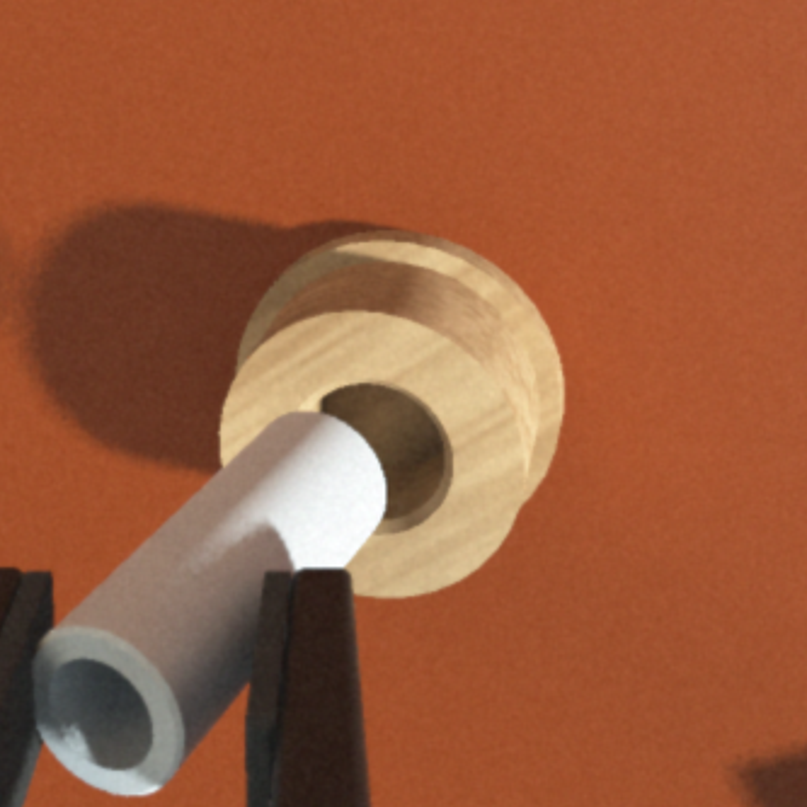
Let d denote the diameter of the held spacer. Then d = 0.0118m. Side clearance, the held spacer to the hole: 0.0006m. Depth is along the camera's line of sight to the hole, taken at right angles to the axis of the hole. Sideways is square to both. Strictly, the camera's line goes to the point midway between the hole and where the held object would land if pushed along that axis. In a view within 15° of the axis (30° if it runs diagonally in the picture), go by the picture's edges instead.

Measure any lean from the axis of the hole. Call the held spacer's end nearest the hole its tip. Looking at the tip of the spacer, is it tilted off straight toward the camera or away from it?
Toward
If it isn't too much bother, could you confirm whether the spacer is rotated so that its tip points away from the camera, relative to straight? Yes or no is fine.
No
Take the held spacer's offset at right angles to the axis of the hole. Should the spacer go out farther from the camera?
Yes
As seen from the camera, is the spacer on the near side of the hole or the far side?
near
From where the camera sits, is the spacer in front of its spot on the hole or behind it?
in front
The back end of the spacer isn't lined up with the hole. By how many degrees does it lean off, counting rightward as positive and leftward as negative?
-11°
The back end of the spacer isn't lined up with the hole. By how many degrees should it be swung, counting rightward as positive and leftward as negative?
+11°
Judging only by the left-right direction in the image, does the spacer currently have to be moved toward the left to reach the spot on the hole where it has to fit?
No
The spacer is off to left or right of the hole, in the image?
Left
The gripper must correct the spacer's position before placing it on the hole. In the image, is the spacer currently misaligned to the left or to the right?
To the left
